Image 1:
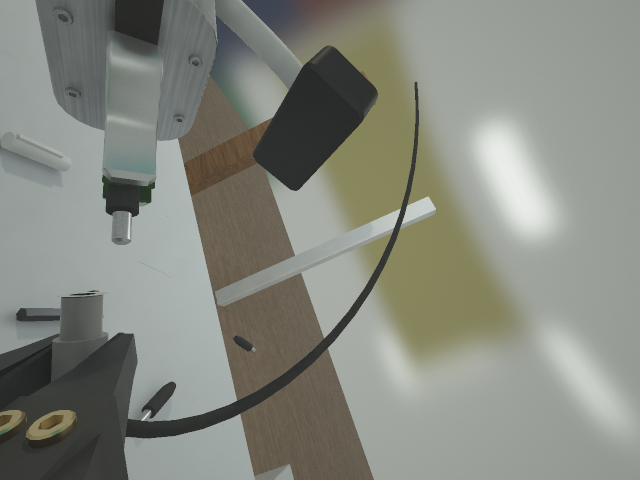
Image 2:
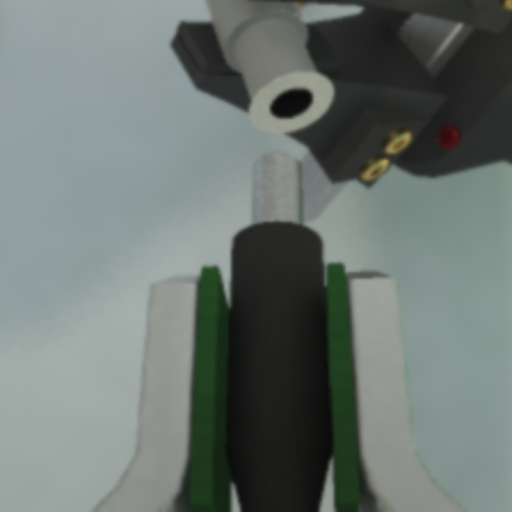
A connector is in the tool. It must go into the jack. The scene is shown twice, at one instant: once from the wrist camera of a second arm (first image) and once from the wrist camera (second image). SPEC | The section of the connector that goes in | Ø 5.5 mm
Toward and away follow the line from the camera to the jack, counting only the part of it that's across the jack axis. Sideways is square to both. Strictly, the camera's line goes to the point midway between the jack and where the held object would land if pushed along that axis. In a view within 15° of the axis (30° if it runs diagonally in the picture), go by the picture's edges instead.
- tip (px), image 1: (121, 243)
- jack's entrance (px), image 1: (82, 294)
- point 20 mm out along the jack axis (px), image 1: (84, 225)
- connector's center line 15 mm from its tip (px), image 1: (123, 201)
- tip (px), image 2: (276, 161)
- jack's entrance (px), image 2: (291, 103)
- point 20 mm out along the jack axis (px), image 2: (343, 222)
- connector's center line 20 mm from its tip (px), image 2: (277, 322)
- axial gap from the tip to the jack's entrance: 15.2 mm
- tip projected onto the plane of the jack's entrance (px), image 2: (241, 69)
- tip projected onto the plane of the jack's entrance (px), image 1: (120, 290)
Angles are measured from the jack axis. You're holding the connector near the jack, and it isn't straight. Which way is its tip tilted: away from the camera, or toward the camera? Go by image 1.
toward
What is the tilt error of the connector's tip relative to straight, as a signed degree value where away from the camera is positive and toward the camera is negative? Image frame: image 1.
-17°
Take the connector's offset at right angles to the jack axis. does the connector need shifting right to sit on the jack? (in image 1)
no
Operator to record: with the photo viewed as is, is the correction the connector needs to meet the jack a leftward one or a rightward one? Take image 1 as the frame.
Leftward
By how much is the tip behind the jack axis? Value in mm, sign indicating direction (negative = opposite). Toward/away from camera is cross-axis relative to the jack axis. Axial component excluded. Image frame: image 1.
+6.1
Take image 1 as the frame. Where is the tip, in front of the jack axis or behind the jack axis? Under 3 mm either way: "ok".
behind
